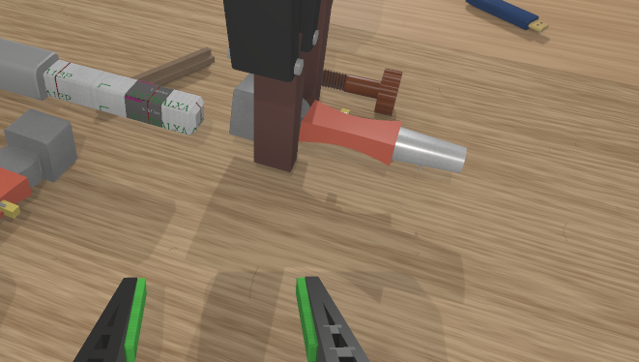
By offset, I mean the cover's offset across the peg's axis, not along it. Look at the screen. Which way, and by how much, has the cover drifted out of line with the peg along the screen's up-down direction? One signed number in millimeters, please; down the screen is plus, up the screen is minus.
-9 mm
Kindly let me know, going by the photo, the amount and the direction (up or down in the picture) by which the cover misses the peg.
Up, 9 mm
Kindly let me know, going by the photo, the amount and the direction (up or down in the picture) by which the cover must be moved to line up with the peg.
Down, 9 mm
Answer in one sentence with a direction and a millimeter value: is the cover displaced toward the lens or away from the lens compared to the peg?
It is displaced 14 mm away from the lens.
